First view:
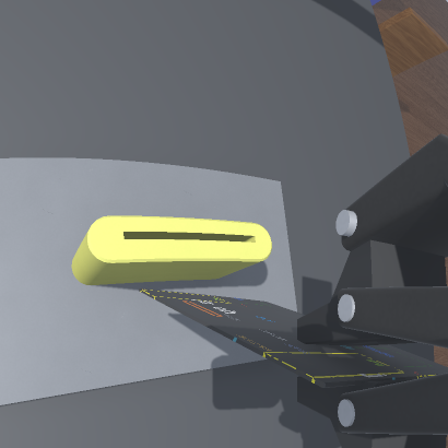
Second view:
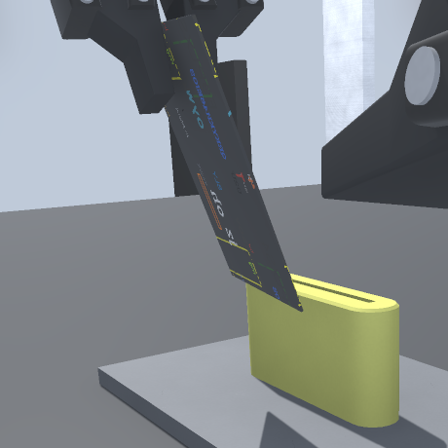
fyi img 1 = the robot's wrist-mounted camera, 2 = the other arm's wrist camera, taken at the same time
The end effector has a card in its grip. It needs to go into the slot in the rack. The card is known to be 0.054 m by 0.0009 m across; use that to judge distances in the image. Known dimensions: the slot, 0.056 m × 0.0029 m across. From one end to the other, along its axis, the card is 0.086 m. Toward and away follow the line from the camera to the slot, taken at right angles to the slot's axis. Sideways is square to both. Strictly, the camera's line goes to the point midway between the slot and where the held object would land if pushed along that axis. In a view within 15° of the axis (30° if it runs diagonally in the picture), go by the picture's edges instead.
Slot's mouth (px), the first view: (195, 236)
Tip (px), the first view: (208, 296)
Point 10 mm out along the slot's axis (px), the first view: (207, 228)
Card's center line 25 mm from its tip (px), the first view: (245, 310)
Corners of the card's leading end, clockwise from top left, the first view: (142, 288), (263, 301), (262, 303), (142, 291)
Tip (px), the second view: (264, 291)
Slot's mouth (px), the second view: (320, 288)
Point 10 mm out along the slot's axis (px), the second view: (319, 259)
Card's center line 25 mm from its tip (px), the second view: (237, 222)
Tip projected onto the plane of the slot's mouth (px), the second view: (265, 299)
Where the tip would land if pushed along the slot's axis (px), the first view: (204, 297)

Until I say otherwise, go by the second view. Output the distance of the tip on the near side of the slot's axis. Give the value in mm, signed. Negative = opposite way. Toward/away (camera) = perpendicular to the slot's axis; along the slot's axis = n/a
14.4

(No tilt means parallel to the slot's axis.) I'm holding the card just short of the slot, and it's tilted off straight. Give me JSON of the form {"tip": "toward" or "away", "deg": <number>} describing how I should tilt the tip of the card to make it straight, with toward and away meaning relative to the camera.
{"tip": "toward", "deg": 11}

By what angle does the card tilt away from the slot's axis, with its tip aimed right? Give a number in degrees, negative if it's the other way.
17

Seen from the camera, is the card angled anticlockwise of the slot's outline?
No

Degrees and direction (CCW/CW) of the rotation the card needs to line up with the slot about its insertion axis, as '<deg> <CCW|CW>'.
8 CCW

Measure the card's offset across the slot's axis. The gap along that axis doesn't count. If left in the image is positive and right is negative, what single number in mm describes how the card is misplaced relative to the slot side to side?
+18.8 mm

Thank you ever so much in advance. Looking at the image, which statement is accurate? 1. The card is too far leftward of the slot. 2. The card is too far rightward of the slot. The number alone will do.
1
